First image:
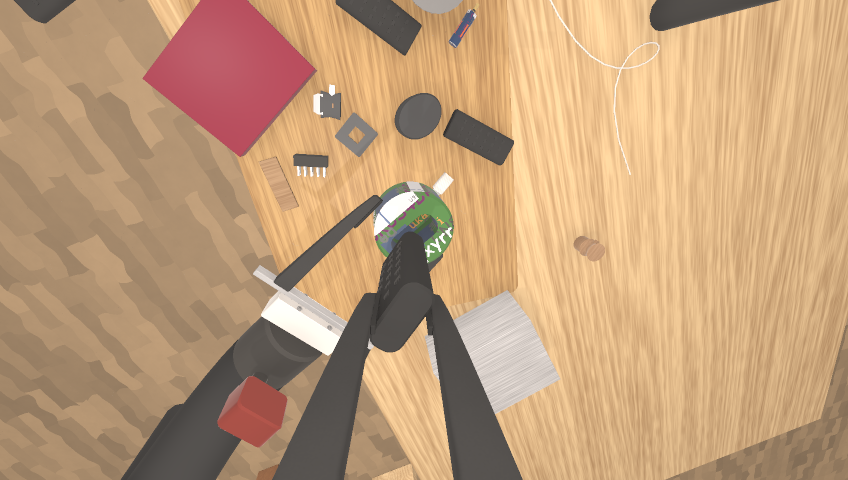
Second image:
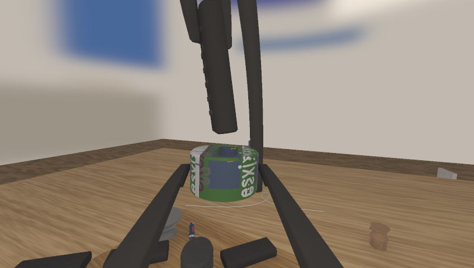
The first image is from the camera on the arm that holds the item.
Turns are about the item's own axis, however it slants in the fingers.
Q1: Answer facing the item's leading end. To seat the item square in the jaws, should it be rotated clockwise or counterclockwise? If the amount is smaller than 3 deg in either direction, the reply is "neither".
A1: clockwise
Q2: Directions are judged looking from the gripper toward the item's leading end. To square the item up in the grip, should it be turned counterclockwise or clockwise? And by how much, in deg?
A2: 32 deg counterclockwise
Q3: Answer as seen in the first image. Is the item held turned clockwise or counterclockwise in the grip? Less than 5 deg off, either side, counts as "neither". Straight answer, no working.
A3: clockwise
